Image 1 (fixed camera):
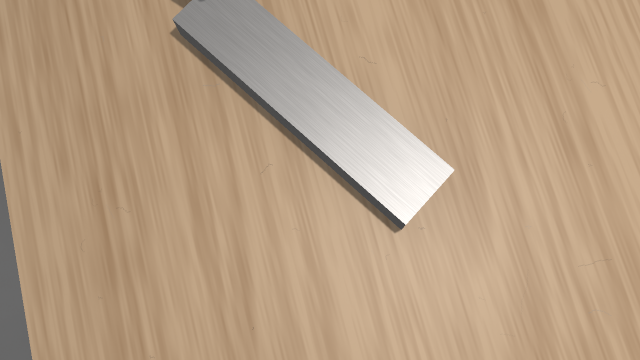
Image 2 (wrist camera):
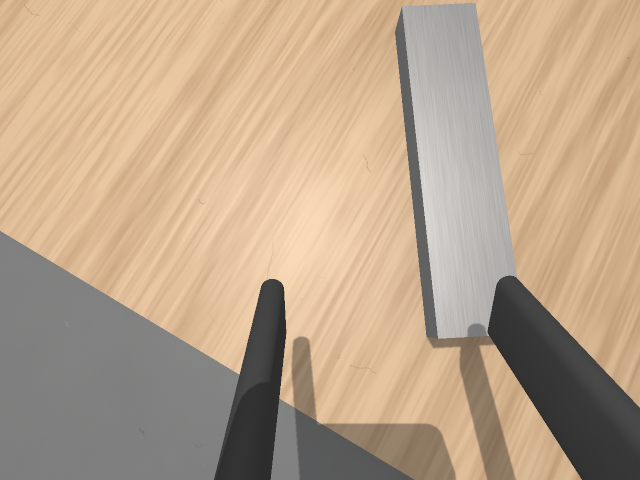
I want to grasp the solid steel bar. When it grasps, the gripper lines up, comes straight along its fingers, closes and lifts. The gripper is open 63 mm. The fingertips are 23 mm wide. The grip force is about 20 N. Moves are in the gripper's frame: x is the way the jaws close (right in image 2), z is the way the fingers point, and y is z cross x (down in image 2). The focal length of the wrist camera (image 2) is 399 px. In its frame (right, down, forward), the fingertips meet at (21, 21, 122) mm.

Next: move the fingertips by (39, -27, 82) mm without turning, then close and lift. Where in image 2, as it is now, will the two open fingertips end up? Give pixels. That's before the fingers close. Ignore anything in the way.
(377, 161) and (511, 159)

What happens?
It's held firmly, and lifts cleanly.

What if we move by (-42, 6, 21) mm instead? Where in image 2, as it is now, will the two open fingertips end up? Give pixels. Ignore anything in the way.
(172, 292) and (347, 290)

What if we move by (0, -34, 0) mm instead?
(280, 205) and (510, 202)

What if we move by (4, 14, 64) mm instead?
(303, 258) and (438, 256)

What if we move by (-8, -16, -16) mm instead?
(245, 292) and (495, 288)

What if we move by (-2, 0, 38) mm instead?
(287, 256) and (447, 253)

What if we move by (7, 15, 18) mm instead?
(310, 316) and (483, 314)
